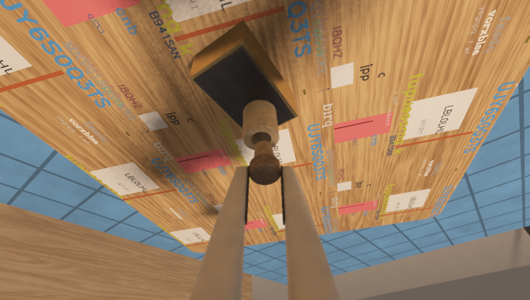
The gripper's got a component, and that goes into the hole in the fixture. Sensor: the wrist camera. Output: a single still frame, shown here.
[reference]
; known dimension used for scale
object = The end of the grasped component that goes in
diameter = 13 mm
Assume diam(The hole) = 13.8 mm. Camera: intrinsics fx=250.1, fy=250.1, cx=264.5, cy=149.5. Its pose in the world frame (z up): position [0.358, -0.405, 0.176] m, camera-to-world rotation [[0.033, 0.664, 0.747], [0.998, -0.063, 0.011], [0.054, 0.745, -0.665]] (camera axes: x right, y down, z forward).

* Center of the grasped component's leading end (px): (263, 147)
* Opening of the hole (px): (261, 139)
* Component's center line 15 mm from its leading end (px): (264, 163)
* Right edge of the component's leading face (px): (271, 146)
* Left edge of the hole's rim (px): (250, 139)
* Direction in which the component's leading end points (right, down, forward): [-0.05, -0.65, 0.76]
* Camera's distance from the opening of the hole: 16.7 cm
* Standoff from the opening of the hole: 7.2 mm
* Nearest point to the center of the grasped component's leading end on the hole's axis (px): (261, 147)
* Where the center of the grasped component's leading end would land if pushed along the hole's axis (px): (262, 139)

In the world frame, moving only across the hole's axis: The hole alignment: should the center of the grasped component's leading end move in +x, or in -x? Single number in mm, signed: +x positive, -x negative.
-0.2

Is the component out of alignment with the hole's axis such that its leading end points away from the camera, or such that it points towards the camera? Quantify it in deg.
8° away

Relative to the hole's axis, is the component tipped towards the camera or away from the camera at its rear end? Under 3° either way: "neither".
Towards

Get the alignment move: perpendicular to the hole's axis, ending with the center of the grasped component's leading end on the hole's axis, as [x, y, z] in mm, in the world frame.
[-0.2, -1.2, 0.0]

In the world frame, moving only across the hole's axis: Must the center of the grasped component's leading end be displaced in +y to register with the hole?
No

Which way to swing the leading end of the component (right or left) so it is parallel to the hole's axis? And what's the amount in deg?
0°

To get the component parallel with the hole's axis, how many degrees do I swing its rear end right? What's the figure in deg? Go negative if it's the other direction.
0

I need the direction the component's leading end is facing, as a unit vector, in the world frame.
[0.14, 0.00, -0.99]
